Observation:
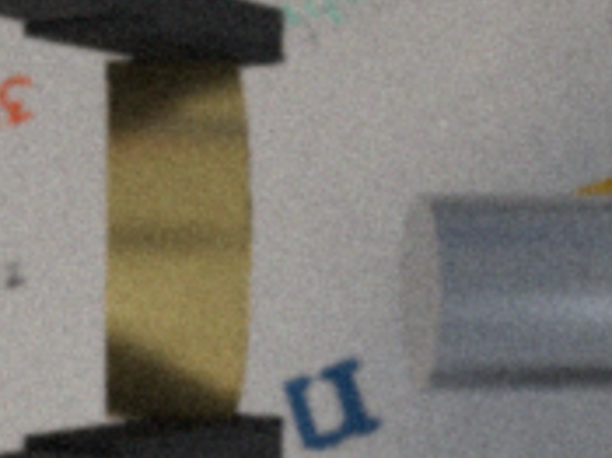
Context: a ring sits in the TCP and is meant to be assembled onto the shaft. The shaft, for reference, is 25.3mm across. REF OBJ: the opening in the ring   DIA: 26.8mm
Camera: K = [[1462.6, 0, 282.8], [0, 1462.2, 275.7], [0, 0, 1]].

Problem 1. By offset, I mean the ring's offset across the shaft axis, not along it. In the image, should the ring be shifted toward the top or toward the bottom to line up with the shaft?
Toward the bottom
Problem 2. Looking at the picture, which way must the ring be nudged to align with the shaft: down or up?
Down
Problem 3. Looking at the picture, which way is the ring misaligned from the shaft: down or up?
Up
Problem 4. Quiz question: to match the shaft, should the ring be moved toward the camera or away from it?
Away from it
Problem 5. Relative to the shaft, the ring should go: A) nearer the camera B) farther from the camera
B
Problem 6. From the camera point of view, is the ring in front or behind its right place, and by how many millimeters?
In front, 10 mm
